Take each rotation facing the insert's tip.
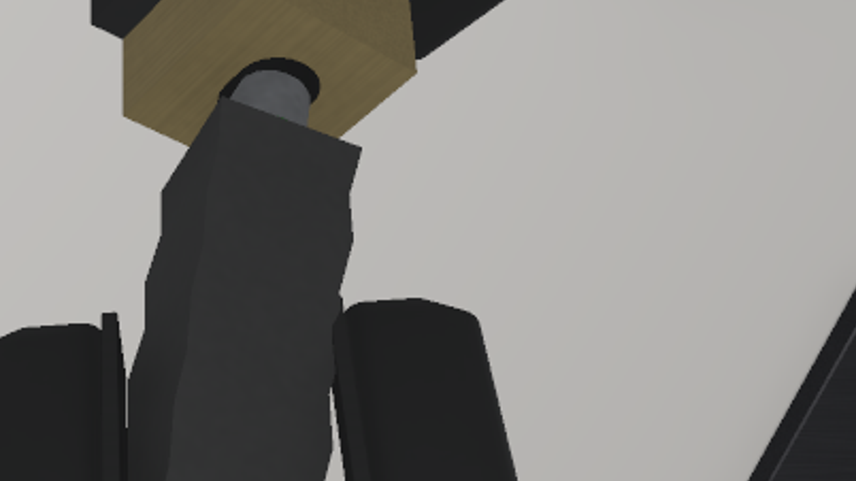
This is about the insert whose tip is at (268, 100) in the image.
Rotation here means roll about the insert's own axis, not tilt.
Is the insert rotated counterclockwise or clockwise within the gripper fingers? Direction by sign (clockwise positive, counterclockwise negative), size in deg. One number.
-24
